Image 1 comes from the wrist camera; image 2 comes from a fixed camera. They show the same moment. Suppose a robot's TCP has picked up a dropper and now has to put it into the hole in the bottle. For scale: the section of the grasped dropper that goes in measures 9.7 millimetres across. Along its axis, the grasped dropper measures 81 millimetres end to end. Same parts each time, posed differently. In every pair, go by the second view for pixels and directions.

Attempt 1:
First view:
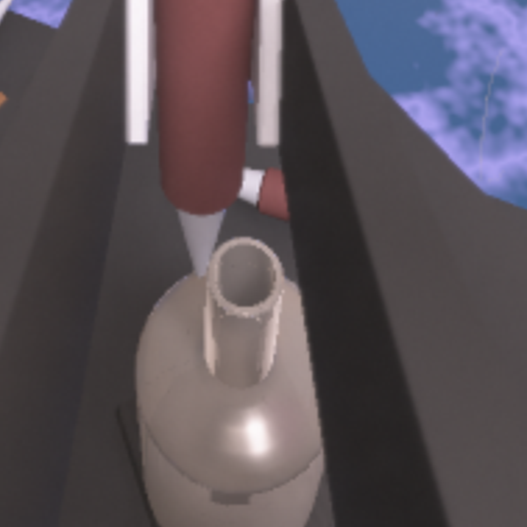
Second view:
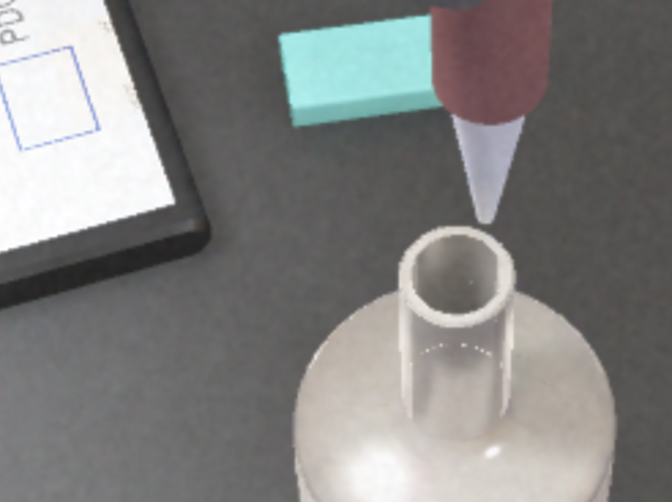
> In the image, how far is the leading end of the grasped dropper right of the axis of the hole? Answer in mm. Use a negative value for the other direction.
3.2

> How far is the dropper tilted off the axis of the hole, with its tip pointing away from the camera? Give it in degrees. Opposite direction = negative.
0

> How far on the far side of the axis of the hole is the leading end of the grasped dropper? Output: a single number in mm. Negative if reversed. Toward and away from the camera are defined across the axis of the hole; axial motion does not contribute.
7.0
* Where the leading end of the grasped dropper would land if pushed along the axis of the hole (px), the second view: [485, 222]
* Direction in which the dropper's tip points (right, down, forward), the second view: [-0.06, 0.57, 0.82]

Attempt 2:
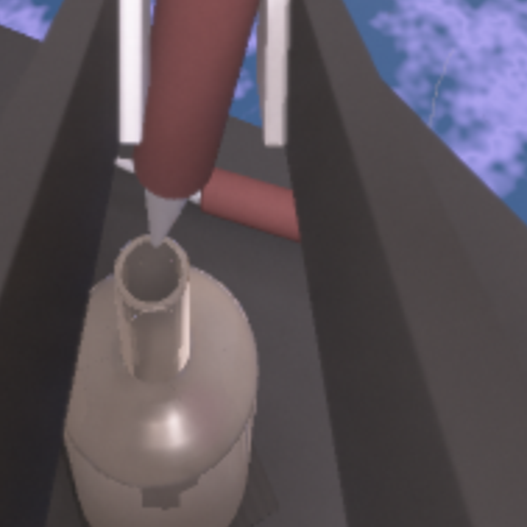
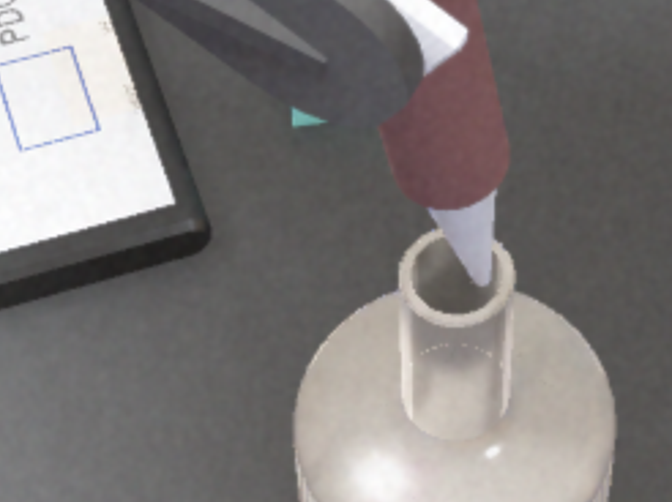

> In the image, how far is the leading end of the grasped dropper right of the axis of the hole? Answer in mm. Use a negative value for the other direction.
2.9

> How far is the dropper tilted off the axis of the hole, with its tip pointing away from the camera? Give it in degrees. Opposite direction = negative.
4

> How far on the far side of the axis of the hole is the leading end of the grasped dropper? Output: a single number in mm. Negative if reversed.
-2.2
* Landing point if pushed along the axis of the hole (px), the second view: [481, 291]
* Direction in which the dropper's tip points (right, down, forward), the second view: [0.07, 0.51, 0.85]
